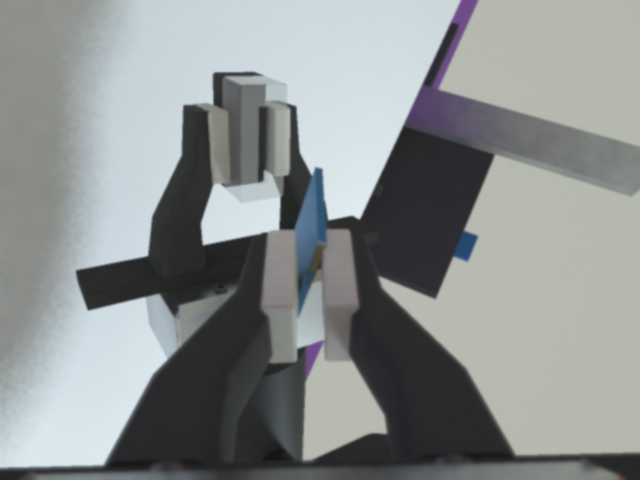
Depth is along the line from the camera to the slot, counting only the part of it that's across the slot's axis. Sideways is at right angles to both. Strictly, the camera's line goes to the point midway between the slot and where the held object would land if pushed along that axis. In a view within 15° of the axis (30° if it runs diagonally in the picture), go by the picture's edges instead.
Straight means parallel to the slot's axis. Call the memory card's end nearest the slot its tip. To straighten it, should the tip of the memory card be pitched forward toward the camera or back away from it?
The tip should be pitched forward toward the camera.
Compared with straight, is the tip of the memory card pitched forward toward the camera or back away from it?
The tip is pitched back away from the camera.
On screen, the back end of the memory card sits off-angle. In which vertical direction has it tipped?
Down
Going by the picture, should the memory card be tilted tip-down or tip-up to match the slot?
tip-down
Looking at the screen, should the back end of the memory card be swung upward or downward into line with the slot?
upward
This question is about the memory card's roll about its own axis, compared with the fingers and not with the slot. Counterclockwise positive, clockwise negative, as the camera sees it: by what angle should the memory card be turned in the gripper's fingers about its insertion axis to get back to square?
16°
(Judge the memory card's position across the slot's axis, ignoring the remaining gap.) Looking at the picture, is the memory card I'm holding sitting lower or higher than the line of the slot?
lower
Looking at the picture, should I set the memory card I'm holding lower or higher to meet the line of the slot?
higher
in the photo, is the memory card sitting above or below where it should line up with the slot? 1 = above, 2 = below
2
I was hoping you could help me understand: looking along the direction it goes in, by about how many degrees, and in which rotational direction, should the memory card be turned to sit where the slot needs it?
8° counterclockwise
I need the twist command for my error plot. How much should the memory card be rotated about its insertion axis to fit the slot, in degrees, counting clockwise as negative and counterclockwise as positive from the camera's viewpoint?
8°
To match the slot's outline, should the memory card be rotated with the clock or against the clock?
against
